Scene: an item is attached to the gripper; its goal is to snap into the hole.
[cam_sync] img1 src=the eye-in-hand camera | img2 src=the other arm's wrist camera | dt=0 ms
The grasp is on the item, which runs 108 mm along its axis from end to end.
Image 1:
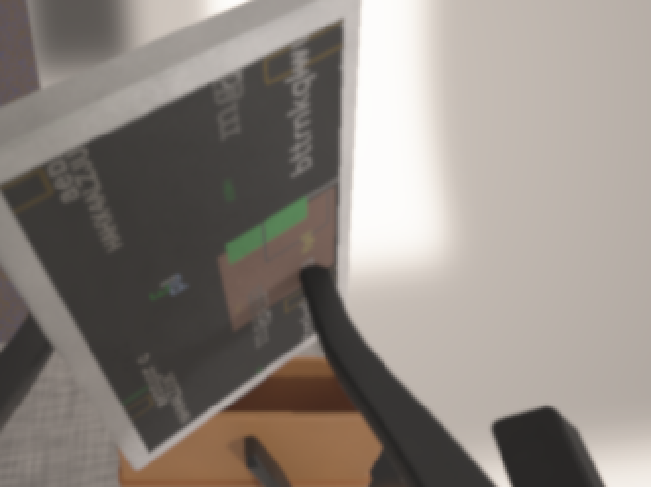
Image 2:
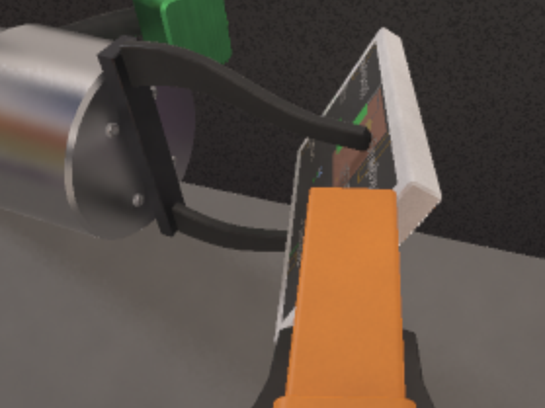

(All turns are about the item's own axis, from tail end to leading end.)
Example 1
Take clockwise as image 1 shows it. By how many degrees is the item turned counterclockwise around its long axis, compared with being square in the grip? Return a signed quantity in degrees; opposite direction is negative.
31

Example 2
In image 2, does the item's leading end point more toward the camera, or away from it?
toward

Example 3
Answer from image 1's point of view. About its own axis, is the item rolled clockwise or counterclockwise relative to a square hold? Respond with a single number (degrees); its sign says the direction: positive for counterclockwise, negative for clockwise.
31
